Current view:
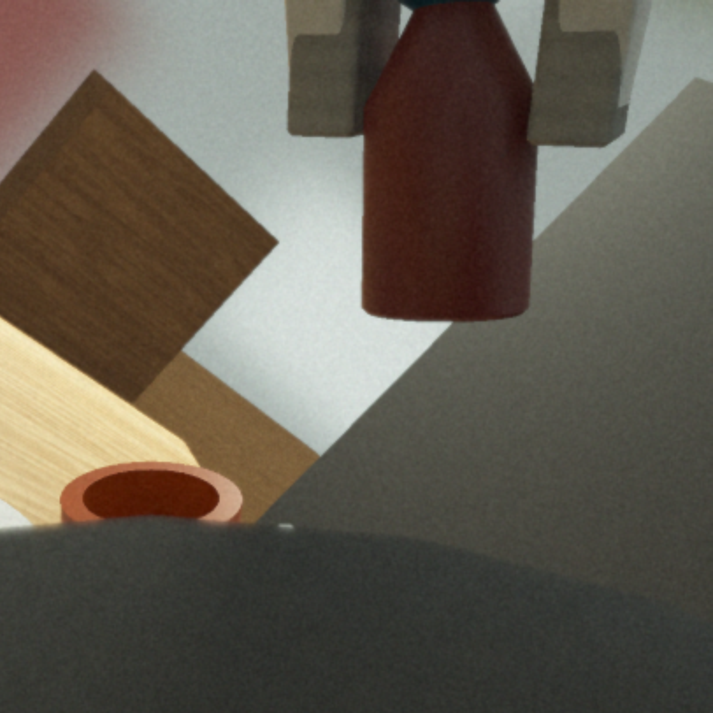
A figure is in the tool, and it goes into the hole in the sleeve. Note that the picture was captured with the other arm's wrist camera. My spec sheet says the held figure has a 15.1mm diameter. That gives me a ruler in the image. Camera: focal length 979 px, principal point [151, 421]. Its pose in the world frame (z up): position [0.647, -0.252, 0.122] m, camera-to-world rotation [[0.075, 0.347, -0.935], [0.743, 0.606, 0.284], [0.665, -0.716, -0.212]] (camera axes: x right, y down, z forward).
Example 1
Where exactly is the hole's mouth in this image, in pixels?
[151, 496]

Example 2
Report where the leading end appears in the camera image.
[443, 311]

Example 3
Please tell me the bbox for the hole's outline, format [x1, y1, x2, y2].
[82, 469, 219, 526]

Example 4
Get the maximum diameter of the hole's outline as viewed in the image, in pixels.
137

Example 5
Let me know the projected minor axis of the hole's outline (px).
57

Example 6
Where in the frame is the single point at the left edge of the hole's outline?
[83, 492]

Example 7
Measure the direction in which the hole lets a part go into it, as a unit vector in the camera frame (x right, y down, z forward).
[0.00, 0.94, 0.35]

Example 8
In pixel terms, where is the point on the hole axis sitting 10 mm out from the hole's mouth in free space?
[151, 415]

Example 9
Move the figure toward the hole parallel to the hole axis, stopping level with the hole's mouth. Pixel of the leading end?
[417, 553]

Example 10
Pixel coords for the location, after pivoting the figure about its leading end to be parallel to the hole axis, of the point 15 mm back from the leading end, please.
[460, 146]

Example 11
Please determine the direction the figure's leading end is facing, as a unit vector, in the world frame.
[0.11, 0.68, -0.72]

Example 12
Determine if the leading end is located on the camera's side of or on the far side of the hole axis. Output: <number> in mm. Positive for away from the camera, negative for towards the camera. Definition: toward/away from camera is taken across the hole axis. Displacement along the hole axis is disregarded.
-10.1

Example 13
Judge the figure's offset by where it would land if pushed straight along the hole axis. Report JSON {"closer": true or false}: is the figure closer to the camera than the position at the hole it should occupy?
{"closer": true}

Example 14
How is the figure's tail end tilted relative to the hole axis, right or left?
left

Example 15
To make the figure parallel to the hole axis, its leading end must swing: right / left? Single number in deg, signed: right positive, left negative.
-3

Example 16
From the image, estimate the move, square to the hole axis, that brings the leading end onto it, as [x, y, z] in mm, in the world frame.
[-16.1, -19.6, -17.6]

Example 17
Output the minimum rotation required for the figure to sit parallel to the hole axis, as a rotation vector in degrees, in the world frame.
[-2, 5, 4]

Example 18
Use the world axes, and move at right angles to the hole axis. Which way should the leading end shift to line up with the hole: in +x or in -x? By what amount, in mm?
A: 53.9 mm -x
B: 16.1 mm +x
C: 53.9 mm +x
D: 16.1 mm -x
D

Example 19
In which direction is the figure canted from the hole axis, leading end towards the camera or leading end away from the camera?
towards

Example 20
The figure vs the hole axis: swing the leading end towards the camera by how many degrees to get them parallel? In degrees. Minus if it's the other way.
-6
